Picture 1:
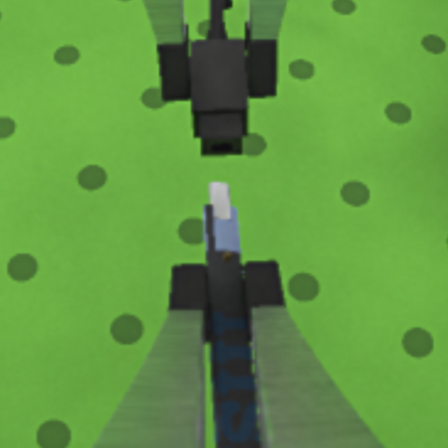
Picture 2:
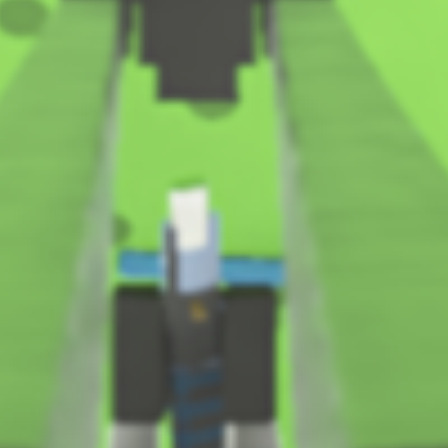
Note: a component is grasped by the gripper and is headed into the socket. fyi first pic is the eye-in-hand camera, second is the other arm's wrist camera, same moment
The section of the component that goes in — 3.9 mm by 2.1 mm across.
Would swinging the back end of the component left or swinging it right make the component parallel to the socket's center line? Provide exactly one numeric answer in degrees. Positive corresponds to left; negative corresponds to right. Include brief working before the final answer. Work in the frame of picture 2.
Tip at (188, 185)
30 mm back along its center line: (196, 385)
If it were straight, that would be at (189, 380)
The difference has a component of 7.2 px right
At about 9.17 px/mm, that's 7.2 / 9.17 = 0.8 mm
Its back end leans asin(0.8 / 30) = 2° that way, so its tip points left
Final answer: 2

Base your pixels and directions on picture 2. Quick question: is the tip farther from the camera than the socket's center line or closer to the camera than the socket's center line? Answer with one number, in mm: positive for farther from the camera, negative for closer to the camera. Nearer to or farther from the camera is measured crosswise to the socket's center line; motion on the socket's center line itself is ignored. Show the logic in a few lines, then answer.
Picture 2: tip at (188, 185), socket at (197, 87)
Picture 1: tip at (218, 186), socket at (221, 147)
Let g be the gap along the axis, d the offset away from picture 2's camera, and s the offset to the right in picture 2
s ≈ -0.9 mm
In picture 2 it looks 9.8 mm out along the axis: 0.79 g - 0.62 d = 9.8
In picture 1 it looks 6.7 mm out along the axis: 0.8 g + 0.6 d = 6.7
Solving: g = 10.3 mm, d = -2.6 mm
Final answer: -2.6

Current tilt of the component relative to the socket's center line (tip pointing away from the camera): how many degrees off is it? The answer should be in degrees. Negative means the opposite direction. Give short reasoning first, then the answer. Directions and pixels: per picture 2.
Tip at (188, 185)
30 mm back along its center line: (196, 385)
If it were straight, that would be at (189, 380)
The difference has a component of 5.1 px closer to the camera
At about 6.66 px/mm, that's 5.1 / 6.66 = 0.8 mm
Its back end leans asin(0.8 / 30) = 2° that way, so its tip points farther from the camera
Final answer: 2

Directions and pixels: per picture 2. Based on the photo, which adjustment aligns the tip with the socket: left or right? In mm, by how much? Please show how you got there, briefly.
Tip at (188, 185), socket at (197, 87)
Gap along the axis ≈ 10.4 mm
Pushed straight in, it lands at (187, 104)
Its miss has a component of 9.2 px left
Scale that way ≈ 10.6 px/mm
Offset = 9.2 / 10.6 = 0.9 mm
Final answer: 0.9 mm right

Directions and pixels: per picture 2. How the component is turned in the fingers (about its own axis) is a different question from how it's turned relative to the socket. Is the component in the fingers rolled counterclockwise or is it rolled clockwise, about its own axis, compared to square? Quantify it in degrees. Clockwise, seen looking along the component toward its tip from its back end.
Hard to tell from this view: probably between 41 deg clockwise and 0 deg. I'd look again from closer, or from another side.

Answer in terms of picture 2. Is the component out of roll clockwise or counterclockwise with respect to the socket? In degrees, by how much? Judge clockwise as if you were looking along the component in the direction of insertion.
Hard to tell from this view: somewhere between 39 deg clockwise and 2 deg counterclockwise. I'd look again from closer, or from another side.
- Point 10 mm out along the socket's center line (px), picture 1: (223, 192)
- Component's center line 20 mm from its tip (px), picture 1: (225, 286)
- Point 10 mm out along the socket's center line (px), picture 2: (197, 164)
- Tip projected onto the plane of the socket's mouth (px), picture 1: (216, 139)
